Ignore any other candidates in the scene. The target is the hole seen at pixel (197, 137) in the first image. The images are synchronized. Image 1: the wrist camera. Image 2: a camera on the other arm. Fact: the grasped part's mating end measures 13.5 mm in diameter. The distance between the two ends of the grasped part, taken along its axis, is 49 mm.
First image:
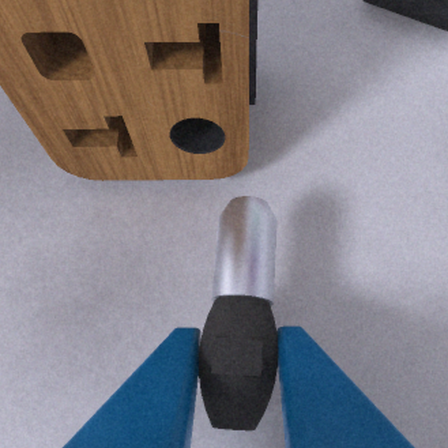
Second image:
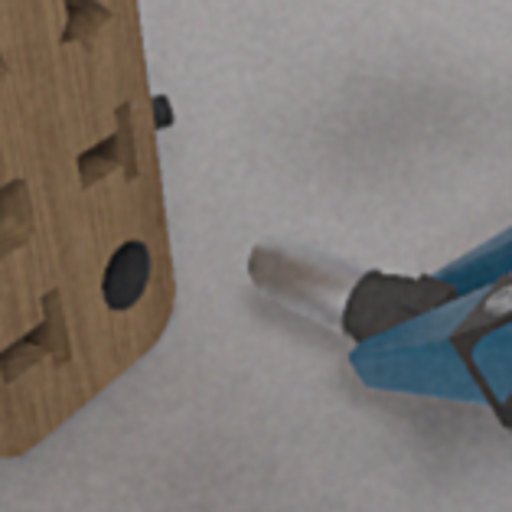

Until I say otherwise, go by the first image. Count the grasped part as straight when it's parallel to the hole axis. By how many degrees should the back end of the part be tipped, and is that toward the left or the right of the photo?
4°, toward the right.
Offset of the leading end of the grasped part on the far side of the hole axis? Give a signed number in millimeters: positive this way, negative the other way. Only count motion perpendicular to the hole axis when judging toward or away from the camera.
-5.1
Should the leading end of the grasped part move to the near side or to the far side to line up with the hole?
Far side
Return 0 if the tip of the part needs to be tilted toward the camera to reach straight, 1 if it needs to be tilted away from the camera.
1
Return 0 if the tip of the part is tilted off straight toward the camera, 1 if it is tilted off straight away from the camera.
0
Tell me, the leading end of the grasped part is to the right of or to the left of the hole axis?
Right
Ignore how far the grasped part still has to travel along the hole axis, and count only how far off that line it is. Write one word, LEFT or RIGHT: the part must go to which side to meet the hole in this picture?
LEFT
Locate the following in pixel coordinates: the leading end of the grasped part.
(249, 205)
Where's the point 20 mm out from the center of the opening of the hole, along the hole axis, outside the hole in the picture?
(195, 203)
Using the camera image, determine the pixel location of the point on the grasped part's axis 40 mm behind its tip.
(236, 382)
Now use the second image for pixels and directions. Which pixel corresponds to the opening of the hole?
(127, 275)
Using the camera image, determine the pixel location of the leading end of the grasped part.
(263, 256)
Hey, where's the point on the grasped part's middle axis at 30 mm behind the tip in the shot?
(395, 318)
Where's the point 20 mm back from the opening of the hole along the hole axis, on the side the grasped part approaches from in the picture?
(210, 305)
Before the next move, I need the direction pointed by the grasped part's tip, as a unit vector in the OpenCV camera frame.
[-0.80, -0.41, 0.44]
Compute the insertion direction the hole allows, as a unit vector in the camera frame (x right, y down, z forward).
[-0.84, -0.30, 0.45]
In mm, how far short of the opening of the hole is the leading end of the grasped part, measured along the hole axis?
23.1 mm
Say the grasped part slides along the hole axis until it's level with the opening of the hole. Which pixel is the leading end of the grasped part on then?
(167, 225)
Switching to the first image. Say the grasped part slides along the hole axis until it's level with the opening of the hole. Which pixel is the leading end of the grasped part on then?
(247, 125)
